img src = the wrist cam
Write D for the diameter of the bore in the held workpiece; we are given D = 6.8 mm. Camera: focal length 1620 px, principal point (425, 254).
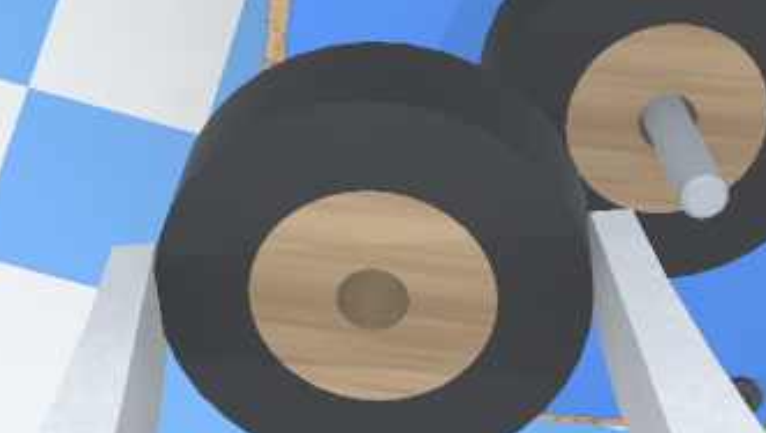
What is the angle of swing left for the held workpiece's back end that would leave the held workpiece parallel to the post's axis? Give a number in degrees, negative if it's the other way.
-7
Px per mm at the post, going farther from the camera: 8.6
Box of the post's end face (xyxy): [686, 182, 724, 216]
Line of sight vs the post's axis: 29°
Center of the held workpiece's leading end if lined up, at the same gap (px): (711, 210)
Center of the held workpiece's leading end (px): (382, 226)
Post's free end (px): (705, 199)
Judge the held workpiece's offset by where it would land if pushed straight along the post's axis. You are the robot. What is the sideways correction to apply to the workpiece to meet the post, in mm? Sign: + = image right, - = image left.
+32.1 mm
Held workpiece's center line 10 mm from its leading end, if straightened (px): (386, 274)
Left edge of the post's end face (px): (687, 204)
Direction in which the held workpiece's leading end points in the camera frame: [0.05, -0.52, 0.85]
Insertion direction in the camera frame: [-0.06, -0.47, 0.88]
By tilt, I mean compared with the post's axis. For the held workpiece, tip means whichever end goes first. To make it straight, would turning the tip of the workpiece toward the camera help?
No
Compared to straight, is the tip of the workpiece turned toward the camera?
Yes
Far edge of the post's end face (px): (709, 215)
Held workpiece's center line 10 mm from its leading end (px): (375, 280)
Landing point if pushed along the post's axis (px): (381, 215)
